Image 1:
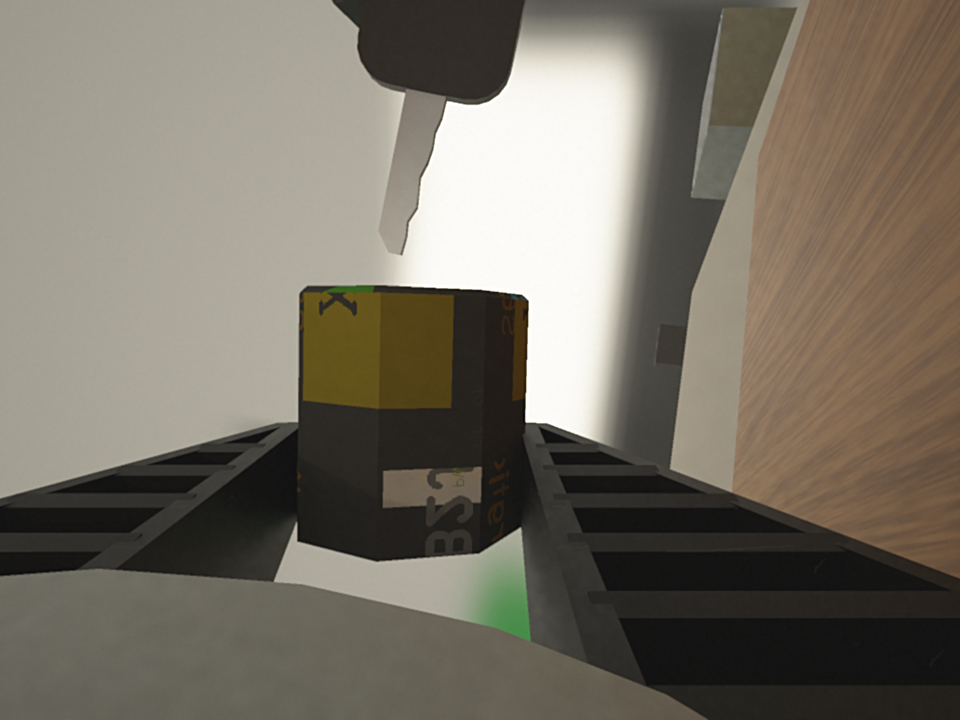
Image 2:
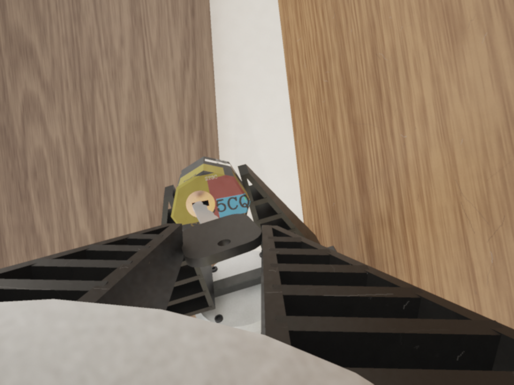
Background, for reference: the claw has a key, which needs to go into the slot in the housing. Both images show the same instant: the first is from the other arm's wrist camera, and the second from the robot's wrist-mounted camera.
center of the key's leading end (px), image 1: (395, 254)
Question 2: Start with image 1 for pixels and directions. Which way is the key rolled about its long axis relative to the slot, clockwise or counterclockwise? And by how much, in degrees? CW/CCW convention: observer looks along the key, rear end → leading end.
3° counterclockwise
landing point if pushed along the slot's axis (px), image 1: (394, 293)
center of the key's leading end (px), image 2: (198, 203)
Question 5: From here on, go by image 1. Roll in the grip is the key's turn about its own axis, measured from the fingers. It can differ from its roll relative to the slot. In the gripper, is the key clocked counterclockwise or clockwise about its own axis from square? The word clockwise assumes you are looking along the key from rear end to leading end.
counterclockwise
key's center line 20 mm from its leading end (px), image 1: (420, 127)
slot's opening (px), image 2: (200, 204)
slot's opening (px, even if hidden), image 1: (391, 292)
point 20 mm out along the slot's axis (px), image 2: (199, 220)
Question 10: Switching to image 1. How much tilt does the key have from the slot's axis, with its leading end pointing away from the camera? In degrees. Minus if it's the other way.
4
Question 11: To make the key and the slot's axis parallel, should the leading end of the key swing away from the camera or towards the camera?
towards
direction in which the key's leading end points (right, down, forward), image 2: [-0.33, -0.26, 0.91]
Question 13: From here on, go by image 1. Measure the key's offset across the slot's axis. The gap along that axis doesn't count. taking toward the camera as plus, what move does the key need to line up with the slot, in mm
+2 mm
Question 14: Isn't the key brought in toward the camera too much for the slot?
No
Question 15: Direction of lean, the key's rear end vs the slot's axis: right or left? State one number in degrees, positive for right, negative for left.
10
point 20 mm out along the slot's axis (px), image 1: (393, 161)
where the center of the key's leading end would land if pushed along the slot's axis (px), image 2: (199, 198)
